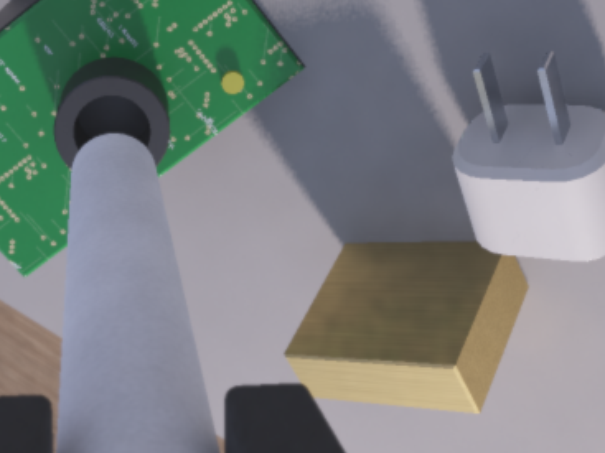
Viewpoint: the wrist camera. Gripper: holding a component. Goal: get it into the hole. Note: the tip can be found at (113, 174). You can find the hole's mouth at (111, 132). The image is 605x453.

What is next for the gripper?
Swing the component's back end 2.6 degrees left and 5.0 degrees away from the camera, pivoting on its tip. Move the component 1.2 mm left and 1.6 mm away from the camera. Then guide it straight in.
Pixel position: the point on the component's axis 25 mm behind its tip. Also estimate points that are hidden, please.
(117, 215)
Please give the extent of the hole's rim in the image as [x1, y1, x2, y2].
[73, 95, 150, 168]
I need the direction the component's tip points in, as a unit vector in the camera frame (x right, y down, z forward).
[-0.08, -0.21, 0.97]
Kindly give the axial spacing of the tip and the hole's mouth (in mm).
30.2
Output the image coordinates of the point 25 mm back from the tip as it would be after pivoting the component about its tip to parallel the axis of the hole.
(109, 226)
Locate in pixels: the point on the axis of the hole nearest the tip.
(107, 181)
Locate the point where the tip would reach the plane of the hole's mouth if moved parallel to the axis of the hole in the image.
(117, 125)
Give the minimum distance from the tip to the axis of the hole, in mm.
2.0
